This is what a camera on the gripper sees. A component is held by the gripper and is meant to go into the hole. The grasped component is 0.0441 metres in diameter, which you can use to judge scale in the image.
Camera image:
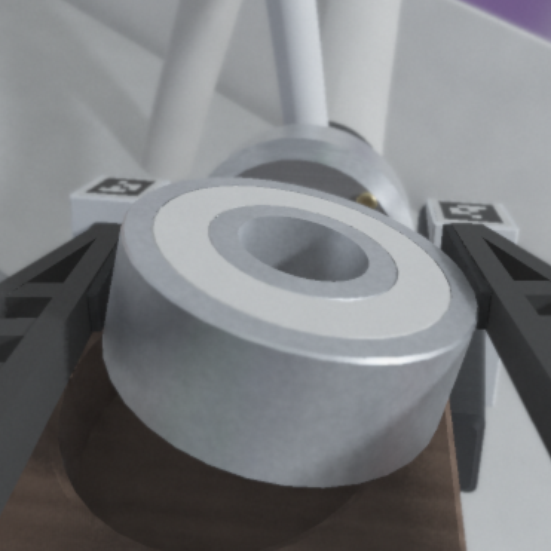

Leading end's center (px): [277, 345]
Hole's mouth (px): [229, 378]
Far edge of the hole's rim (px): [229, 274]
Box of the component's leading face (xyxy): [102, 261, 440, 486]
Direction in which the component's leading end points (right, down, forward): [-0.24, 0.93, 0.28]
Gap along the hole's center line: 6.7 mm
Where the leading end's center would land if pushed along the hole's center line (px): [277, 381]

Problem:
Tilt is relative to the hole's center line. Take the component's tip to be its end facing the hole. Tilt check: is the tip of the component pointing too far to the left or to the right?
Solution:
left

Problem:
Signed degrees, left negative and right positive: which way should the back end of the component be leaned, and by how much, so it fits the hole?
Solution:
-14°

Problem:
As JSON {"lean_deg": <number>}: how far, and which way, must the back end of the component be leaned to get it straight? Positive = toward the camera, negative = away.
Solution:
{"lean_deg": 10}

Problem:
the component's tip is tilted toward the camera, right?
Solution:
yes

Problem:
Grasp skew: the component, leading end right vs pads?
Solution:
No

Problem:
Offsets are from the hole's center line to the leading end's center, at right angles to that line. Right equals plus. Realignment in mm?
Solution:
-6.6 mm

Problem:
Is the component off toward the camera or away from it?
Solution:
toward

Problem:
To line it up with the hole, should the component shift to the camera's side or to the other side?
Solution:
the other side
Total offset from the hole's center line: 6.7 mm
